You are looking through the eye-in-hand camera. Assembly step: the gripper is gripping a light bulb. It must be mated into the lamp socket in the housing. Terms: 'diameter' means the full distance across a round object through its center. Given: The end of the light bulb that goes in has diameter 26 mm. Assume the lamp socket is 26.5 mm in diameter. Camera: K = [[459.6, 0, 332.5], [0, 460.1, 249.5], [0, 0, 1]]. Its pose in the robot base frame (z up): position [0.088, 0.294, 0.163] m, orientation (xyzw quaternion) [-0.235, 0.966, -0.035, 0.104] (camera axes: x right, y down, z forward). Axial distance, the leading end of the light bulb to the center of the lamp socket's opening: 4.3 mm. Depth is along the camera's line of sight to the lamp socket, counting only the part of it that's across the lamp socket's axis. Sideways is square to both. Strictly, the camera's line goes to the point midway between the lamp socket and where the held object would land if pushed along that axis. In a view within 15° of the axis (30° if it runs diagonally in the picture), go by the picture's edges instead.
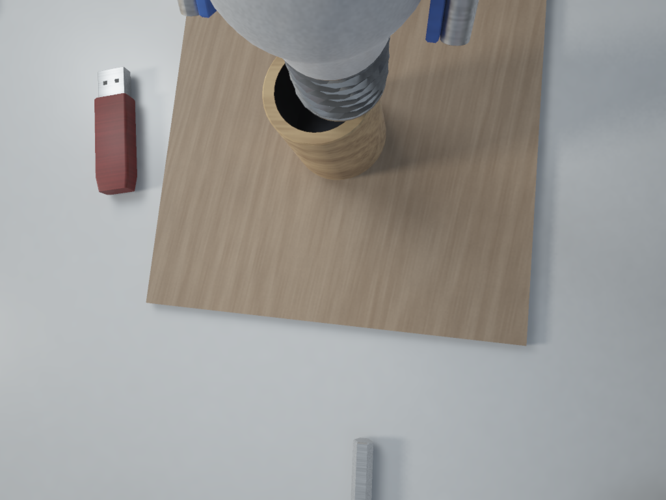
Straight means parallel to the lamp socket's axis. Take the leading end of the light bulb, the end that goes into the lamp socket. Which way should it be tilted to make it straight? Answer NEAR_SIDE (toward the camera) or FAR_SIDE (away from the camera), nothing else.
NEAR_SIDE
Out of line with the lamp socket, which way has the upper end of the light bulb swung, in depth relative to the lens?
Toward the lens
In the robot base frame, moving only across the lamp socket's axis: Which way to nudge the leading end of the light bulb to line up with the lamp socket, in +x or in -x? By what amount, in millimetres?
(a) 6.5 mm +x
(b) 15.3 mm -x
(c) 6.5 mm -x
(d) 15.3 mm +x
a
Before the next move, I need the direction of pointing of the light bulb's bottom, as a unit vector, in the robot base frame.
[0.09, 0.02, -1.00]
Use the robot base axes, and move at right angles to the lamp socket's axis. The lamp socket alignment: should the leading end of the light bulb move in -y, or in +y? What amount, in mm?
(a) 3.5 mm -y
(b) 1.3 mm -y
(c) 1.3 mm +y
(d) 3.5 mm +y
d
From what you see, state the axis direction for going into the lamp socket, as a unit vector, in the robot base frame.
[0.00, 0.00, -1.00]
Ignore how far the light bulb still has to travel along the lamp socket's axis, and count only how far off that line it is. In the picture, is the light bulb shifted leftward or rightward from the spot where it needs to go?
It's shifted rightward.
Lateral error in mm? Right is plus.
7.0 mm
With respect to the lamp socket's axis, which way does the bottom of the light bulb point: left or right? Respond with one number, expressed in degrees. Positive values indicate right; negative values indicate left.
-4
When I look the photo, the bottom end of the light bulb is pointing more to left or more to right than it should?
left
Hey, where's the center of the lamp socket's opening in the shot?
[318, 88]
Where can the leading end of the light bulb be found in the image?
[341, 78]
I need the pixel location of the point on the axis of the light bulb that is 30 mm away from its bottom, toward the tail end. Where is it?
[329, 12]
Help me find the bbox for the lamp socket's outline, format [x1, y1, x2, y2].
[273, 45, 363, 132]
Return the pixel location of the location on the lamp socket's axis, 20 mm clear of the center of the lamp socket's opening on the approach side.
[300, 50]
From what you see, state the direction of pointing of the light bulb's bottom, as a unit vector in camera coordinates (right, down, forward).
[0.10, 0.10, 0.99]
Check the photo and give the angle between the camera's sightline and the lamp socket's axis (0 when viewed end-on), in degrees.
29°
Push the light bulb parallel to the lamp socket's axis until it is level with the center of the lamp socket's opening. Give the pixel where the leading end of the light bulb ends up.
[343, 85]
